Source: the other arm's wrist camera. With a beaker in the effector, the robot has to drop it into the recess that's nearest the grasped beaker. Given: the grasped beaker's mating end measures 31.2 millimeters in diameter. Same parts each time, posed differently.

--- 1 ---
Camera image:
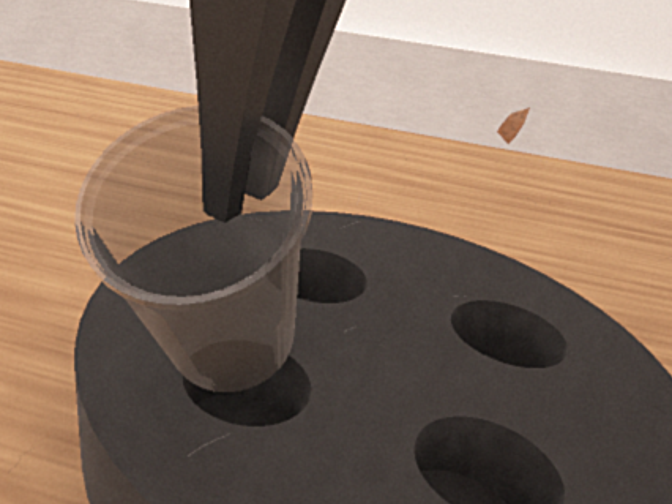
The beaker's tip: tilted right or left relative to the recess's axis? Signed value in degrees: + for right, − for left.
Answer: 10
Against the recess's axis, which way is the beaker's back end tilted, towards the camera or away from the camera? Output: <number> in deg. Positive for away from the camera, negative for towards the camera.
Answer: -28
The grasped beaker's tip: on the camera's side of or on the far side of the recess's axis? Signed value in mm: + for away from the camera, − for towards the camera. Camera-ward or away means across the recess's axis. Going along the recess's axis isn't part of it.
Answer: 0.4
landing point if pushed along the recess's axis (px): (223, 375)

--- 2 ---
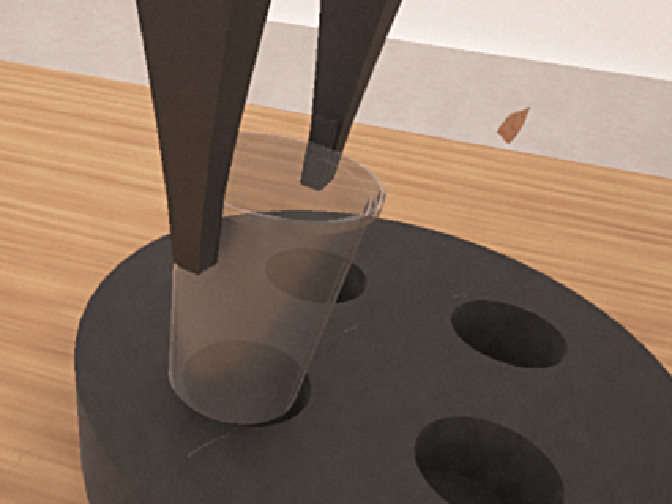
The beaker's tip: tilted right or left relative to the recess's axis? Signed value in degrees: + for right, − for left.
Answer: -3
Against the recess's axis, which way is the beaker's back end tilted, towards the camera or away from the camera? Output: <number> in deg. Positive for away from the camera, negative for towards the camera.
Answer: 1
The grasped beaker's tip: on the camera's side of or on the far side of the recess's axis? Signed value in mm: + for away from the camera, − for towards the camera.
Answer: -8.2
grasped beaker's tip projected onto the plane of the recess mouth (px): (230, 399)

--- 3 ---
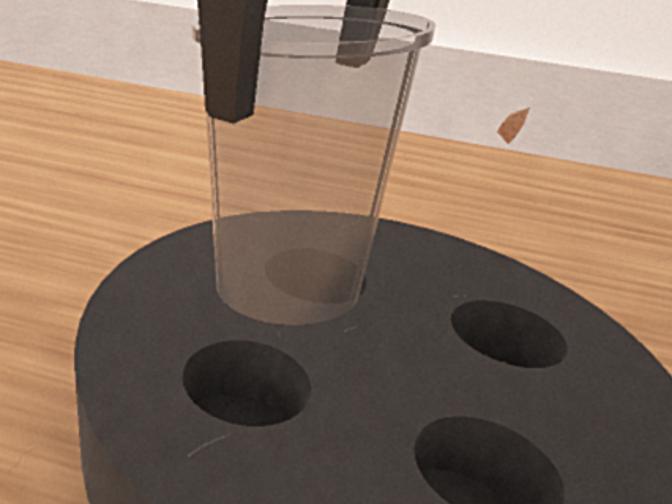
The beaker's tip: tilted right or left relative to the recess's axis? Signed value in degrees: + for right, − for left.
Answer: 5
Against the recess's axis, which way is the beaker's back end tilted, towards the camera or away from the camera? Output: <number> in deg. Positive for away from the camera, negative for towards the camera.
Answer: 2
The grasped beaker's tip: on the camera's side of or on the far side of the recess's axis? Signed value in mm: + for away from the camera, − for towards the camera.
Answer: -2.4
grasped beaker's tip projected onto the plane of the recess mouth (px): (266, 389)

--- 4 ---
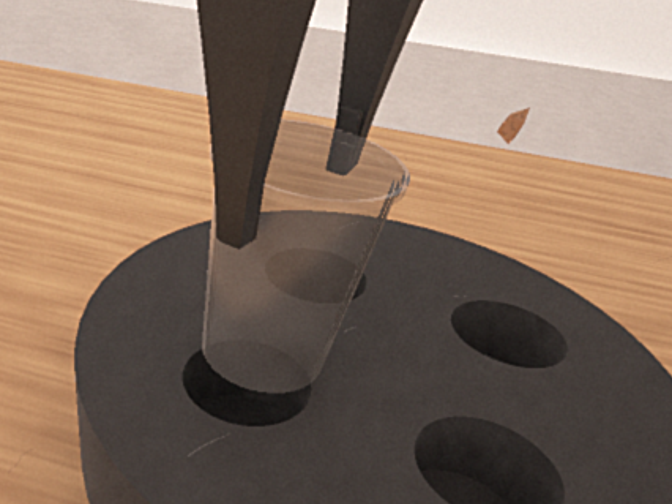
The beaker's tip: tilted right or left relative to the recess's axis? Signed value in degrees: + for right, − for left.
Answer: -3
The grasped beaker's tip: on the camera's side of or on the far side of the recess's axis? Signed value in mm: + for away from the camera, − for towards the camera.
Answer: 5.3
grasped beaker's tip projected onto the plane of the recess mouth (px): (258, 368)

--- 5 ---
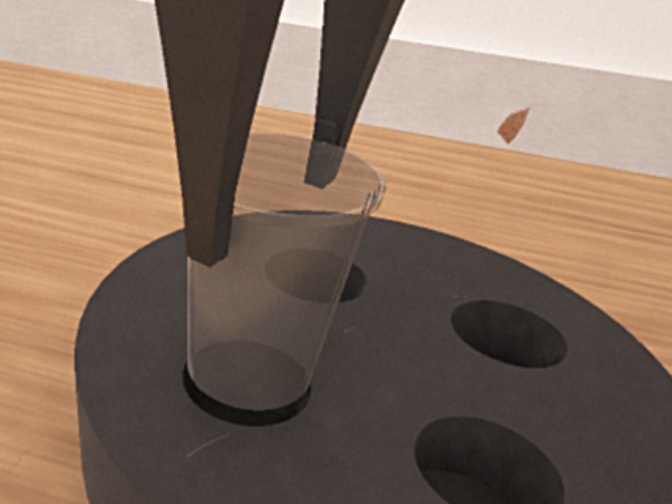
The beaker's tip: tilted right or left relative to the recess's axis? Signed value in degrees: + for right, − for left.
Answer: 0
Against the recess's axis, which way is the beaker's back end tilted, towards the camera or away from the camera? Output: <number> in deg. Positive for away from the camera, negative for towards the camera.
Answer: 0
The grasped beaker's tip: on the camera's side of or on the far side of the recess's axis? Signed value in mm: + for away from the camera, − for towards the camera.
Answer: 0.0
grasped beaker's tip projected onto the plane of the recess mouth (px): (246, 380)

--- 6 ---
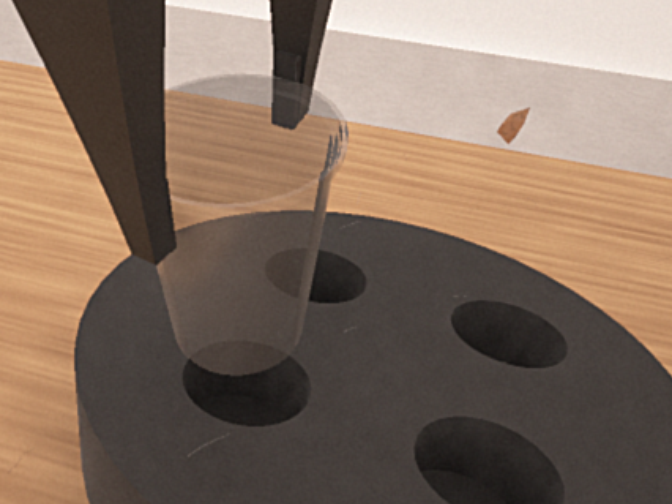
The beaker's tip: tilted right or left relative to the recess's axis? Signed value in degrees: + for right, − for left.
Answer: 6
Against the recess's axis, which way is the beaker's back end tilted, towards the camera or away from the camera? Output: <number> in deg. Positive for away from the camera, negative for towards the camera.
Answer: -14
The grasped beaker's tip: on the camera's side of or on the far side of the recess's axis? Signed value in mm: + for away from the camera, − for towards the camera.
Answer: 2.3
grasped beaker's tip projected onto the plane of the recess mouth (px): (230, 371)

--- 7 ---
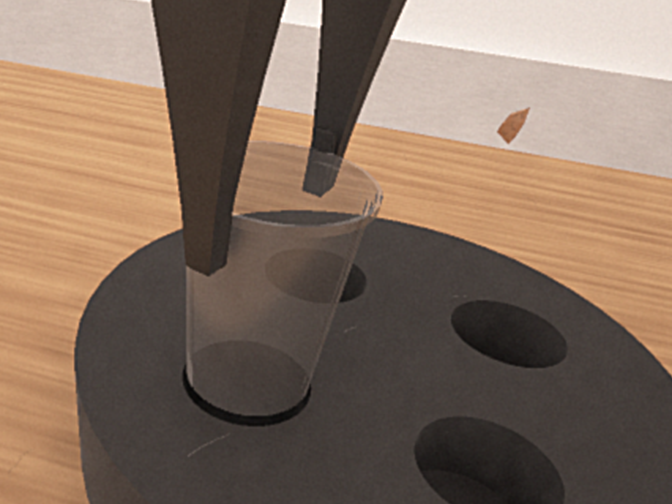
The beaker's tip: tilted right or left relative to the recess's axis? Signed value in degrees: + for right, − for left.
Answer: 0
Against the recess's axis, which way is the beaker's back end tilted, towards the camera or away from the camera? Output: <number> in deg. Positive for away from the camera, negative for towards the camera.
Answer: 0
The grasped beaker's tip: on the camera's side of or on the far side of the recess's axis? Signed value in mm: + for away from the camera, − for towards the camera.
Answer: 0.0
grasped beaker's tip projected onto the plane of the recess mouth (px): (246, 380)

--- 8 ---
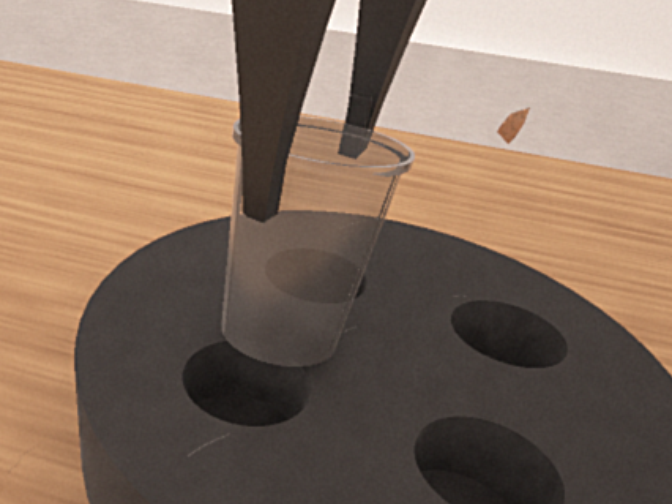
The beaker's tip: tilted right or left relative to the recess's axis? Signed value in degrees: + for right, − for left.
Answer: -2
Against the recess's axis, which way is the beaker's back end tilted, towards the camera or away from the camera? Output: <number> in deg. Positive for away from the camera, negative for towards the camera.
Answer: 6
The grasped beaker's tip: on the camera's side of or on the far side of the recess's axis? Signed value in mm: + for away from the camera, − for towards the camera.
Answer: 16.0
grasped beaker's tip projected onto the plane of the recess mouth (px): (275, 346)
